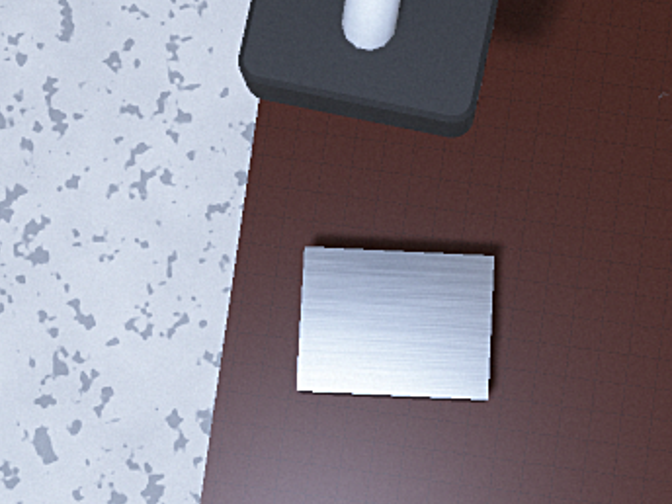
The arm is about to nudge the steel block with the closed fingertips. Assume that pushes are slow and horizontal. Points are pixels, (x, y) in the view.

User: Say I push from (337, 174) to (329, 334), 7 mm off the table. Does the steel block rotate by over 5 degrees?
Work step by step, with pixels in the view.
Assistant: In the view, it goes mostly down.
The center of mass is at (395, 326).
The push's line passes left of the center of mass.
Pushing down, left of the center of mass, turns it counterclockwise.
Answer: Yes.
